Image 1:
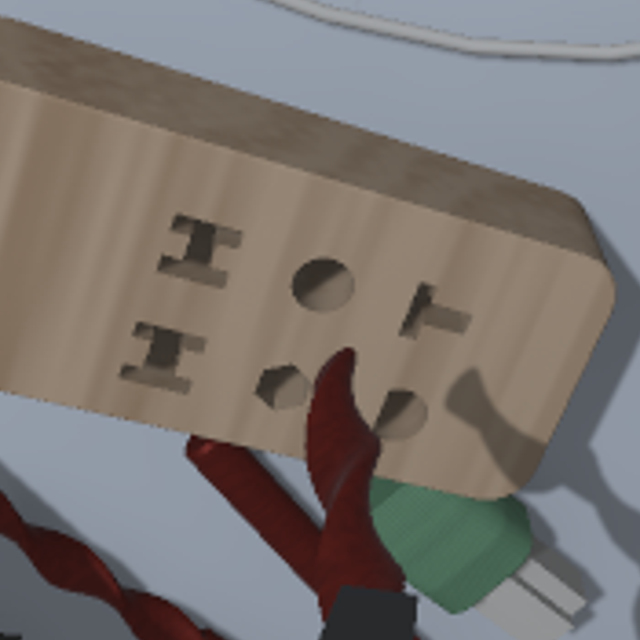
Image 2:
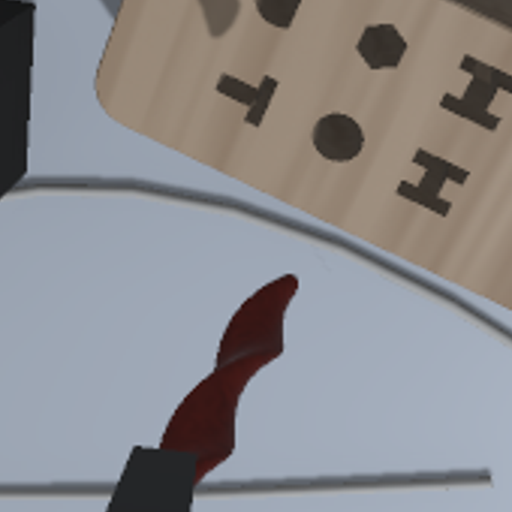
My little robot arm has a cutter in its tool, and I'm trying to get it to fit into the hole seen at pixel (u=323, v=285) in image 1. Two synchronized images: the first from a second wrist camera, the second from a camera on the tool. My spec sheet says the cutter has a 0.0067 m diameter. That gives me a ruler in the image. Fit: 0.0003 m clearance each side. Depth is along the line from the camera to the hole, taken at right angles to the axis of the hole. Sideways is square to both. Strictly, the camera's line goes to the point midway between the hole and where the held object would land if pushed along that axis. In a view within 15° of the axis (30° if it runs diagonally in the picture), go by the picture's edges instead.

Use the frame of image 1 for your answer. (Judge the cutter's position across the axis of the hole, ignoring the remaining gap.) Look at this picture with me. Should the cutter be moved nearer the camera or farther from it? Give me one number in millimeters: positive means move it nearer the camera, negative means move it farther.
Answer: -7.2 mm
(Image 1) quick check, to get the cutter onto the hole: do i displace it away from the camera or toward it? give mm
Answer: away from the camera, 7.2 mm
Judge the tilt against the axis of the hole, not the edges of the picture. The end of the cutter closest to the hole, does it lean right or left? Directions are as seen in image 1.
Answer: It leans left.
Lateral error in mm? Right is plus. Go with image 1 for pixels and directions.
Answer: 1.0 mm
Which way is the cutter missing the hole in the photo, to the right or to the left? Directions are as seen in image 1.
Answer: It's missing it to the right.
